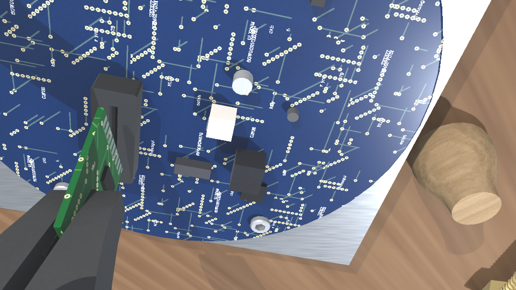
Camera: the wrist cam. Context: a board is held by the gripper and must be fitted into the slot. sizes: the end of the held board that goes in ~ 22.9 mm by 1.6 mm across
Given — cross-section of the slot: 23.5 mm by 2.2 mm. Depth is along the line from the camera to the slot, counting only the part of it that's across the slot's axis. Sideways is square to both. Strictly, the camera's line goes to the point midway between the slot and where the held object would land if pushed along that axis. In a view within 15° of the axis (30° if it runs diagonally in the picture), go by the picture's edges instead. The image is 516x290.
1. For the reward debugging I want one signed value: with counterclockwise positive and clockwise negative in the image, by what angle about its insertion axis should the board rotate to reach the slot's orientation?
-12°
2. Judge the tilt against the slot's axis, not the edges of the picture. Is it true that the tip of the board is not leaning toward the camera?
No
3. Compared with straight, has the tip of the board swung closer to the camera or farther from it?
closer
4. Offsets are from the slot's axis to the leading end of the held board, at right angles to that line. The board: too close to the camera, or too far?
Too close
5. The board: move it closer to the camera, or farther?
Farther
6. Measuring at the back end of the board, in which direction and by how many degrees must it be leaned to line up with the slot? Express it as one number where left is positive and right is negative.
+4°
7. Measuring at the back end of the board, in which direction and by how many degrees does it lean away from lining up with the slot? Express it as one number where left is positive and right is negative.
-4°
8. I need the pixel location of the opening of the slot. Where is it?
[113, 139]
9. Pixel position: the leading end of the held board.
[111, 139]
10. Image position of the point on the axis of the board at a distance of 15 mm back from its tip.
[97, 182]
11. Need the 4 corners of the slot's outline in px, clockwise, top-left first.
[109, 105], [117, 107], [116, 170], [108, 168]
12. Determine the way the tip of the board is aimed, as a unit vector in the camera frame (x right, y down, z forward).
[0.01, -0.71, 0.70]
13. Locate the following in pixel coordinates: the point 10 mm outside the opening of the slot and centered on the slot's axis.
[102, 163]
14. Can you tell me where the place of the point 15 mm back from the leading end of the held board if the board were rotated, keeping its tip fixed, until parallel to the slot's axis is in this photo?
[94, 178]
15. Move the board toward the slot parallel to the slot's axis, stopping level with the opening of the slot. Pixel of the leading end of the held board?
[115, 128]
